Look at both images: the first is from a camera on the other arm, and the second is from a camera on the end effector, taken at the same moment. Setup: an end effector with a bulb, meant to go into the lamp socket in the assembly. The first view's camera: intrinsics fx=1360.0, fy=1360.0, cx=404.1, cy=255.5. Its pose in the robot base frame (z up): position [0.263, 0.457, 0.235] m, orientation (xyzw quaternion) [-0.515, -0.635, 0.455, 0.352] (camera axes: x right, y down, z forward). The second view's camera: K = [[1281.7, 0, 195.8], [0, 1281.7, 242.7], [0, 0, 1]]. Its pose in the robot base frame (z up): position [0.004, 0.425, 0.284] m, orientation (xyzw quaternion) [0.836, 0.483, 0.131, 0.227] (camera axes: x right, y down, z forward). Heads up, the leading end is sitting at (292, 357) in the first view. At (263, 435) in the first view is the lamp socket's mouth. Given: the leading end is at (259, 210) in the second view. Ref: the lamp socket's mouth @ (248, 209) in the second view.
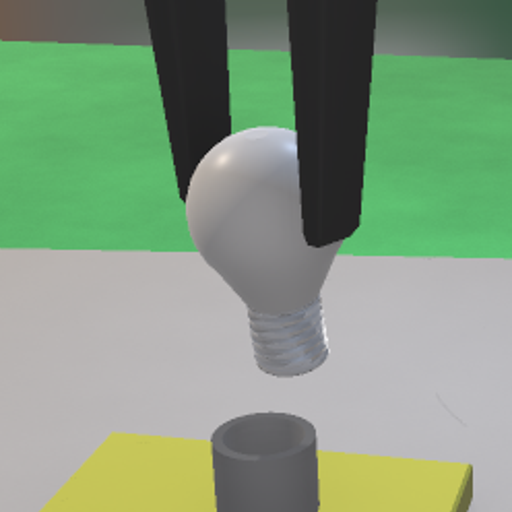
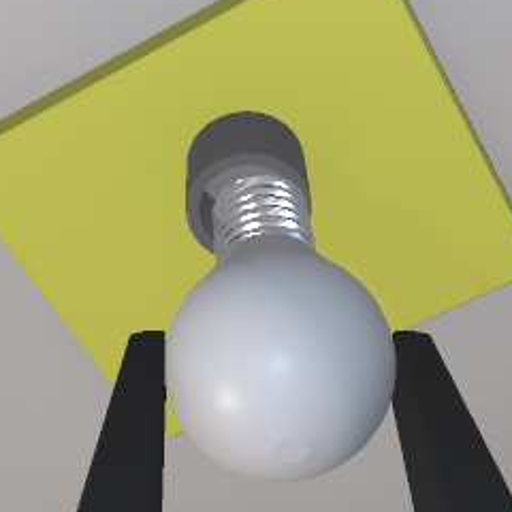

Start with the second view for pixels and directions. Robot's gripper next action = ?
Swing the bulb's tail end 9.3 degrees nearer to the camera, pivoting on its leading end. Move the bulb 1 mm to the left and 6 mm further from the camera. Then guide it straight in.
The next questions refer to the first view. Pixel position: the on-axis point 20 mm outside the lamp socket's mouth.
(256, 319)
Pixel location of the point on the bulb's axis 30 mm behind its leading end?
(265, 188)
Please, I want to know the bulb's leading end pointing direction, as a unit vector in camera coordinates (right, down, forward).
[0.10, 0.88, 0.47]
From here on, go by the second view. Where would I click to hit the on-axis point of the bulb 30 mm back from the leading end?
(282, 387)
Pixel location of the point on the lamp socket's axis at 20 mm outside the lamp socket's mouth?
(254, 291)
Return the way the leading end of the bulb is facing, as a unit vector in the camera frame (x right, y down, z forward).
[-0.04, -0.64, 0.77]
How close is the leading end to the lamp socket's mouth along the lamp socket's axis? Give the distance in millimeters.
12 mm
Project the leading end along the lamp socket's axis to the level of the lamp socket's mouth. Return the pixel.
(255, 167)
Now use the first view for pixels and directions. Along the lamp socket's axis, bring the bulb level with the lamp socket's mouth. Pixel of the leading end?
(296, 423)
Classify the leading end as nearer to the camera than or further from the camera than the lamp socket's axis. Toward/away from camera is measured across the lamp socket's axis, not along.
further
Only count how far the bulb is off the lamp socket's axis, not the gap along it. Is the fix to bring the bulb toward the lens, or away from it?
Toward the lens, 4 mm.
